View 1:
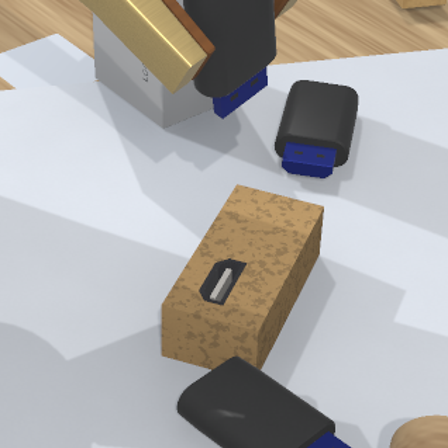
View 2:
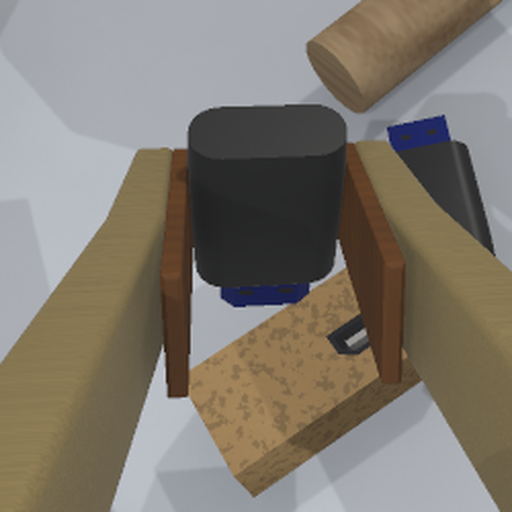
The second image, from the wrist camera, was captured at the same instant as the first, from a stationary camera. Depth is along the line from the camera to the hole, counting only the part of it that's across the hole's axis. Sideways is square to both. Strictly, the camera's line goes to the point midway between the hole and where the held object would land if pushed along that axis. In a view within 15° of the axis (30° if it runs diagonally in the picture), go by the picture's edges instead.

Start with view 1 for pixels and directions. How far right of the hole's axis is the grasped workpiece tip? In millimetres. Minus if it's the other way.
2.2
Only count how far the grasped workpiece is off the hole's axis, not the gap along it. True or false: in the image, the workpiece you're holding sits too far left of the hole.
False
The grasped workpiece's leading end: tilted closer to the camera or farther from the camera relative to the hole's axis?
Farther
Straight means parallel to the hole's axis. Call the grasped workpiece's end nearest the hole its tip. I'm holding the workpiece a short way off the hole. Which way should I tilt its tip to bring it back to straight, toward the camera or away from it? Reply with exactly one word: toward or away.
toward
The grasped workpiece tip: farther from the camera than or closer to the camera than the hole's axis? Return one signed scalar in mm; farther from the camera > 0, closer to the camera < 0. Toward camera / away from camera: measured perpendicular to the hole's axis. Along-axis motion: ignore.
15.6
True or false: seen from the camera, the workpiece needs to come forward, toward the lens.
True
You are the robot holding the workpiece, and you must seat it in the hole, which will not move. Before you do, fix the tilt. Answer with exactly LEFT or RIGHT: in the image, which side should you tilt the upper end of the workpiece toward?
RIGHT
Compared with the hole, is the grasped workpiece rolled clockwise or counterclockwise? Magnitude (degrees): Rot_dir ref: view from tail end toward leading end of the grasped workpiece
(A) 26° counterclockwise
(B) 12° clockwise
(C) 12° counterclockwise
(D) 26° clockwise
D
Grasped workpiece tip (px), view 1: (238, 97)
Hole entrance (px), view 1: (221, 280)
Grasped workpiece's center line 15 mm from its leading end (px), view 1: (233, 48)
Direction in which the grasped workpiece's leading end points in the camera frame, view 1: [-0.01, 0.54, 0.84]
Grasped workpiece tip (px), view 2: (264, 294)
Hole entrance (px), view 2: (370, 326)
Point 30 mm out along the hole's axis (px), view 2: (346, 257)
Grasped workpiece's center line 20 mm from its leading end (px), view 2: (266, 217)
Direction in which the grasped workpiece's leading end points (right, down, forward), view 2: [-0.06, 0.67, 0.74]
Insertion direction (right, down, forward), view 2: [0.17, 0.55, 0.81]
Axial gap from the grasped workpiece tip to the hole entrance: 40.2 mm
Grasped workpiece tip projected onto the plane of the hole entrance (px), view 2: (312, 382)
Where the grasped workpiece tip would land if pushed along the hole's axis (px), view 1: (232, 239)
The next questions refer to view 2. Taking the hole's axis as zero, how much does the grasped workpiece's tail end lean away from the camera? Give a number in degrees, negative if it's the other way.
2
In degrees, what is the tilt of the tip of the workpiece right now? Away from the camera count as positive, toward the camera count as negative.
-2°
